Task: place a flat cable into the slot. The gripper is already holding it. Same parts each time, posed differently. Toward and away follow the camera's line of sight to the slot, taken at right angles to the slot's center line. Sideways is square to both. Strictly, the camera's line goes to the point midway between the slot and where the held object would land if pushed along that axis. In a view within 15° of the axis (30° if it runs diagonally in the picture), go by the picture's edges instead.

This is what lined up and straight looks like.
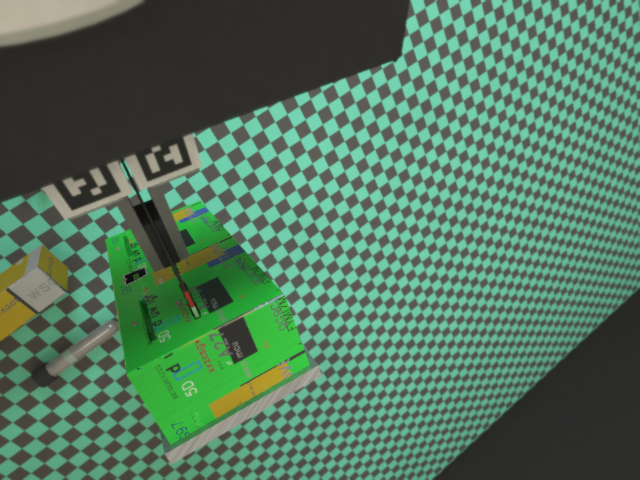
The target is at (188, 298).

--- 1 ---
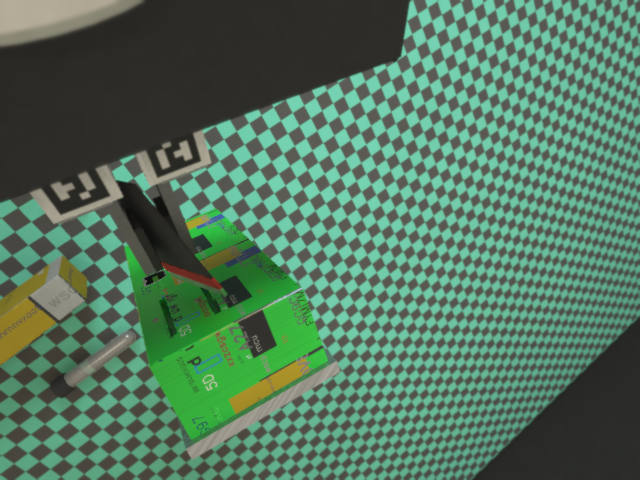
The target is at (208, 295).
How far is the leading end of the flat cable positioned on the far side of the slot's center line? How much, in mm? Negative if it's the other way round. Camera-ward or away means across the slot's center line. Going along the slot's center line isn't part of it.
+4.1
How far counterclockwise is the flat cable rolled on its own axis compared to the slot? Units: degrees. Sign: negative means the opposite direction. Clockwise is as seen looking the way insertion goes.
+26
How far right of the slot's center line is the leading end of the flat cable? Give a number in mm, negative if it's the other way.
-1.3
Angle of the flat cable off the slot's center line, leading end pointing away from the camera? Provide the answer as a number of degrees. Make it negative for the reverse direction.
+17
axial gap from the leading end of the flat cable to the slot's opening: 3.2 mm

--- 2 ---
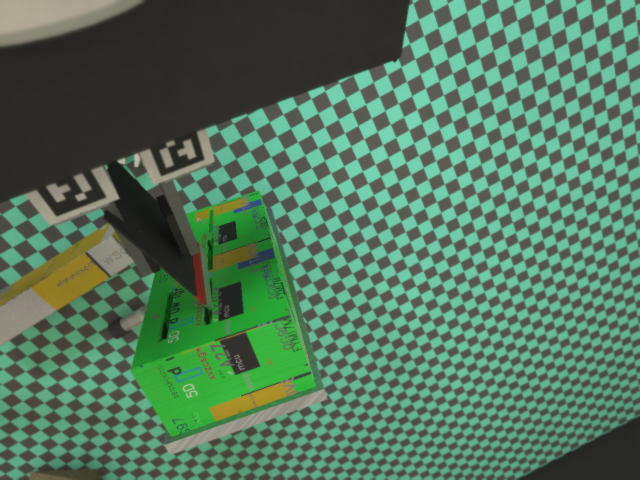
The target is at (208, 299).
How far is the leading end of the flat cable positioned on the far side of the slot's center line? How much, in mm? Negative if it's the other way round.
+5.3
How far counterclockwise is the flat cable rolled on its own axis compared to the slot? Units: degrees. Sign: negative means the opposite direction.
-3
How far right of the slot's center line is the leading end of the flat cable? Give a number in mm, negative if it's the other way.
+2.7
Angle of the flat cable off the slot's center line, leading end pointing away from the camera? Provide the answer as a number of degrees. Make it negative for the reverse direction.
+18
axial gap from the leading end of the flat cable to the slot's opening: 5.3 mm

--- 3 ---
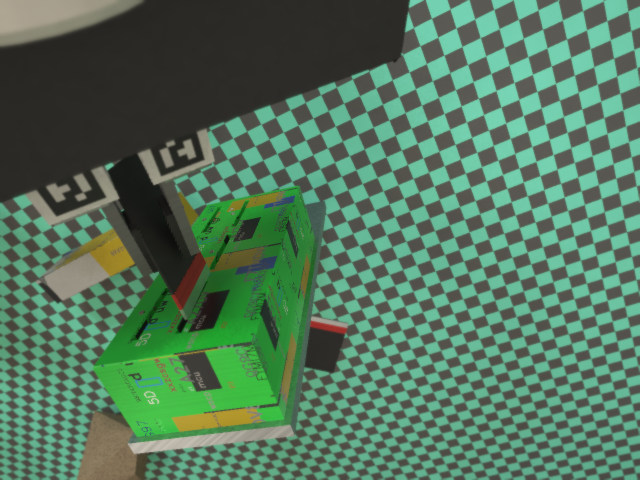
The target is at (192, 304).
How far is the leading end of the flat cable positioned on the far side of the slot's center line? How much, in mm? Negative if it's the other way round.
+4.5
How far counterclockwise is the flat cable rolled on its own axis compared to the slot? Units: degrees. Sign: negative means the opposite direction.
+2
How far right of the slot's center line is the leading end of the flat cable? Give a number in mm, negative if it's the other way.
+3.2
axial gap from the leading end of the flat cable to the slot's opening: 0.2 mm

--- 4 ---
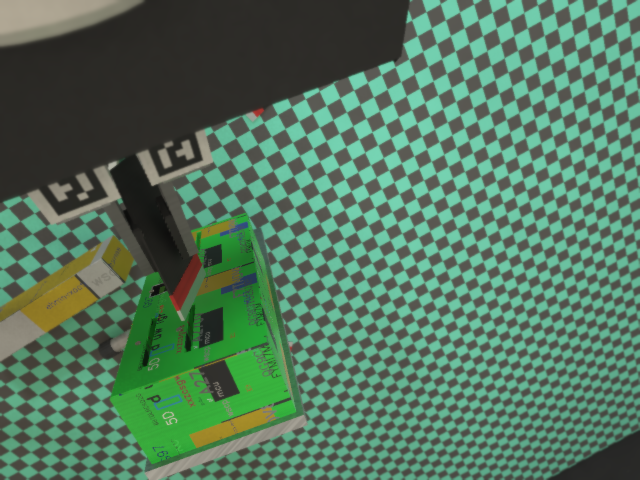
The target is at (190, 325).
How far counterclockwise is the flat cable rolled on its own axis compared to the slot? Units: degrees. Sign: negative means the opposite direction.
-13
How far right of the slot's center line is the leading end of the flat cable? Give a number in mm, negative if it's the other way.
+5.7
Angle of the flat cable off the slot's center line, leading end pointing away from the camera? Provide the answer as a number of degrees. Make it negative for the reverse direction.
0
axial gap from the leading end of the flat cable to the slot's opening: 11.2 mm

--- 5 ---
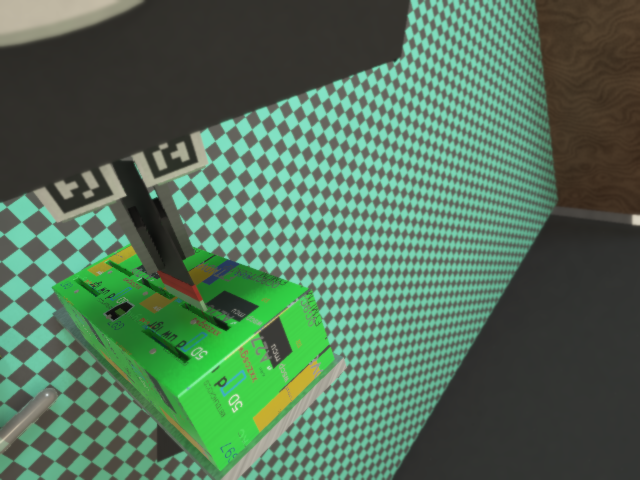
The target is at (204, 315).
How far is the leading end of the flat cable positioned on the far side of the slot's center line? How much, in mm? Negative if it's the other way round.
+10.9
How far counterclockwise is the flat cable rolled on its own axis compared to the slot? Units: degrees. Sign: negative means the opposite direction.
-1
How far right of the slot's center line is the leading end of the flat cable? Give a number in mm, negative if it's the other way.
-3.0
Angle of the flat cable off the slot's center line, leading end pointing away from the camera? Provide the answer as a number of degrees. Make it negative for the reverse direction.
-3
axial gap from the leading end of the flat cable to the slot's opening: 2.0 mm

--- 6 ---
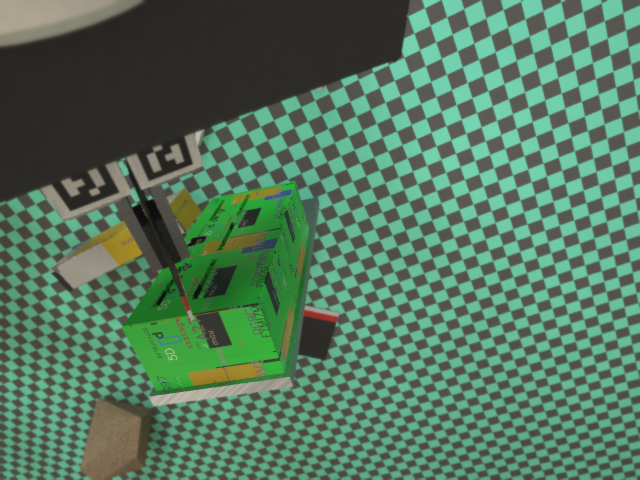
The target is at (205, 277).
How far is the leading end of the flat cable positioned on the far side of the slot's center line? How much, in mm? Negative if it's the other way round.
-17.2
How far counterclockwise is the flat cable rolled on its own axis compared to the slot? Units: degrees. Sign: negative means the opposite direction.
+27
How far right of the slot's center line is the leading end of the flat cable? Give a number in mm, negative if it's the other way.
-9.2
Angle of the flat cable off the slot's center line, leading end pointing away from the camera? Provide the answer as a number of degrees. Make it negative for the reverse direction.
+7
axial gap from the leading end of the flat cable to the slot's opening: 4.4 mm

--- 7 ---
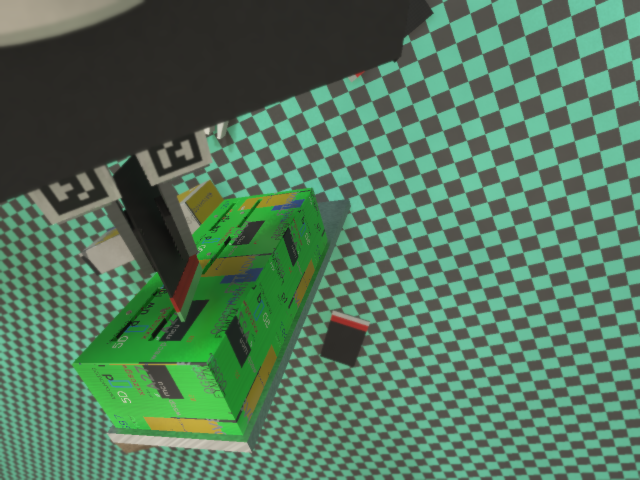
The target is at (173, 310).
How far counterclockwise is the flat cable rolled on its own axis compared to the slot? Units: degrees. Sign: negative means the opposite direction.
+15
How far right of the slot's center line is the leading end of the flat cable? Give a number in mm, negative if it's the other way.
+8.3
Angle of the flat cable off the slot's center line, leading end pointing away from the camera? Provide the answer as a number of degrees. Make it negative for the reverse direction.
+4
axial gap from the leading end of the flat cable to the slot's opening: 2.8 mm
